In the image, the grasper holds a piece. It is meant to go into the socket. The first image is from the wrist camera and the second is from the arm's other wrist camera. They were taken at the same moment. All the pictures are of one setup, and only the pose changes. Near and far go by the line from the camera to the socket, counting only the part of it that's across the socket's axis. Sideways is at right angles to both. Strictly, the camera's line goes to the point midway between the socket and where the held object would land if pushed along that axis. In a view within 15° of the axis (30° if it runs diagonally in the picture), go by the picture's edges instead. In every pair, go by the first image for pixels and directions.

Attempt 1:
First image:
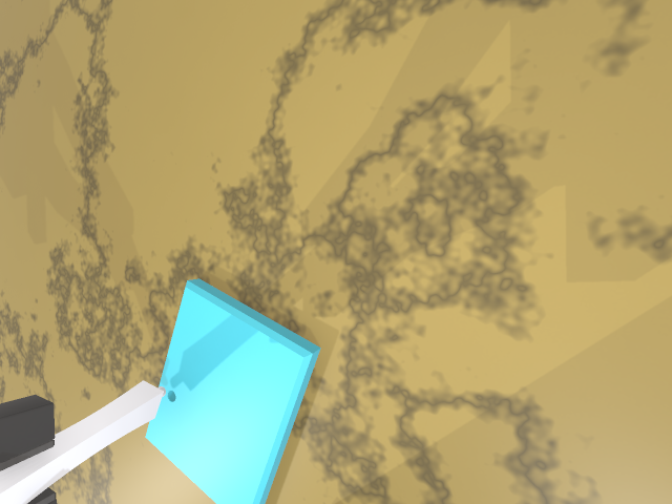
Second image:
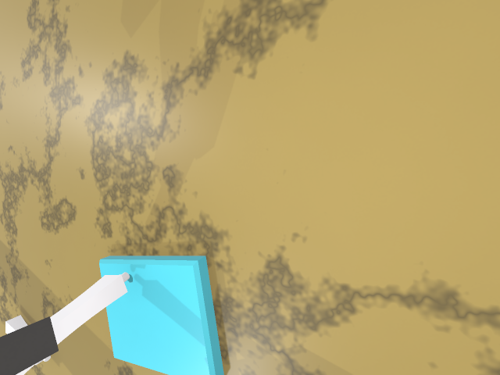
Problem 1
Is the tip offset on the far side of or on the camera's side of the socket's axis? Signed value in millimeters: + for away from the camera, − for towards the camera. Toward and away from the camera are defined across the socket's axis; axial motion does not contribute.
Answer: 0.5

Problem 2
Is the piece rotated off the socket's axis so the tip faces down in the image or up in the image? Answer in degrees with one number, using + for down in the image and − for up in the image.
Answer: -6

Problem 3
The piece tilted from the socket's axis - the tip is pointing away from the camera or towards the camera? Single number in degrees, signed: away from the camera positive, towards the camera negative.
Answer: 11

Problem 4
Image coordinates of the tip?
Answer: (161, 391)

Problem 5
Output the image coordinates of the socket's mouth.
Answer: (171, 396)

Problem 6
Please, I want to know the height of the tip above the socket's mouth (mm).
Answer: 2.6

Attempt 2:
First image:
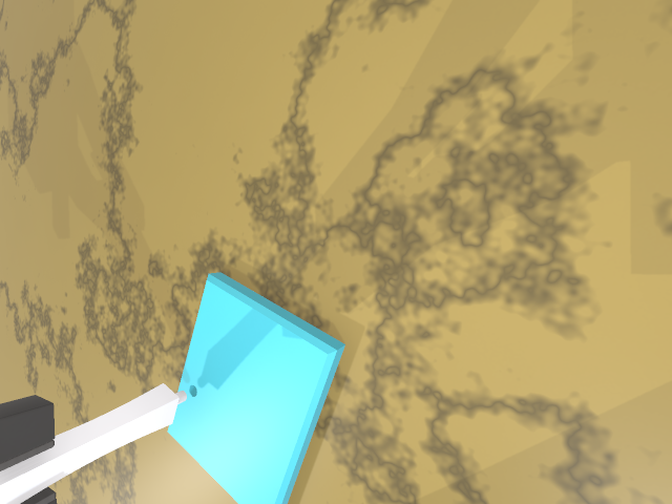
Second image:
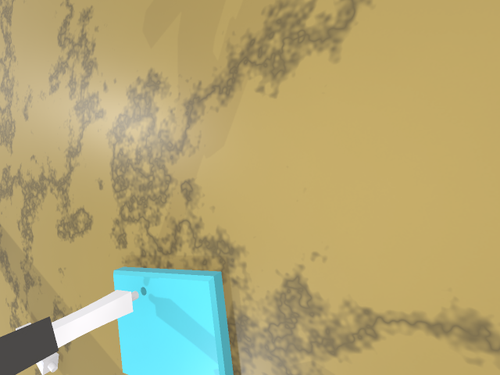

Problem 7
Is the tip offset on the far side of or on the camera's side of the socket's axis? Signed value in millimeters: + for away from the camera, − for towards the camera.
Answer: 0.0

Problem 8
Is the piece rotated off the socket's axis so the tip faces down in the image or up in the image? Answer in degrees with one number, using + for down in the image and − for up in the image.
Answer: 0

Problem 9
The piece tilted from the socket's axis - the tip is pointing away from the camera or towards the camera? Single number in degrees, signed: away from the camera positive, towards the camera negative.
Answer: 0

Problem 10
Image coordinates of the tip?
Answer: (183, 395)

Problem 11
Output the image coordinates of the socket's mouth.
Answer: (193, 390)

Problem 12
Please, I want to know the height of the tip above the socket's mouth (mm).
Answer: 4.2

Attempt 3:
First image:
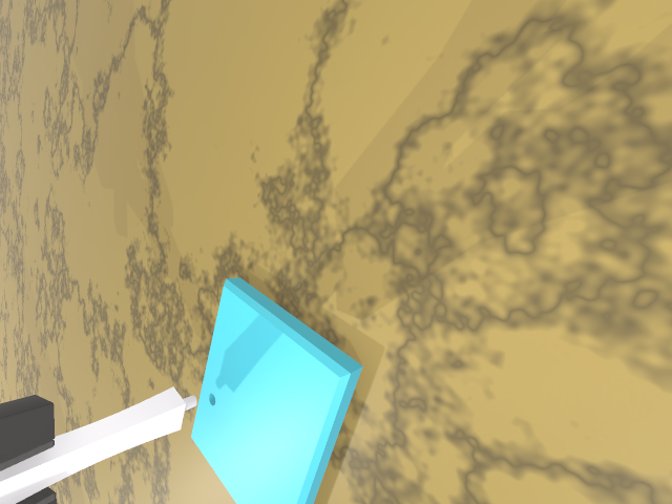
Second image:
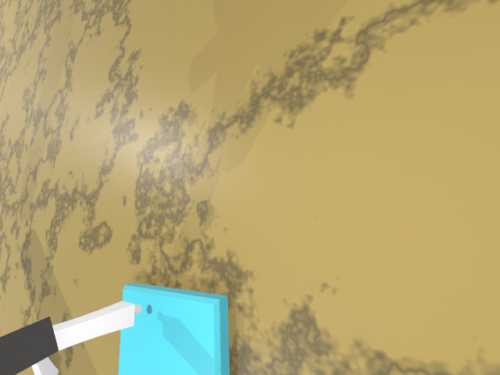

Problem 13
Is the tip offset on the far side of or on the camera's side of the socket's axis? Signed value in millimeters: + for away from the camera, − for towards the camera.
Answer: 0.9

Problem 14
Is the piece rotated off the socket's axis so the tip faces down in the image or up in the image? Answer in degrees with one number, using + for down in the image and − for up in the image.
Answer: 0

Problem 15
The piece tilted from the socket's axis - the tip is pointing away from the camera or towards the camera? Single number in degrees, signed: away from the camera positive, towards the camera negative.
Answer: 0

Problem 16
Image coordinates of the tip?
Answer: (194, 400)

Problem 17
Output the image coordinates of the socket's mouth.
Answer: (212, 399)

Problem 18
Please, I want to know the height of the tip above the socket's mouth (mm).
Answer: 6.0
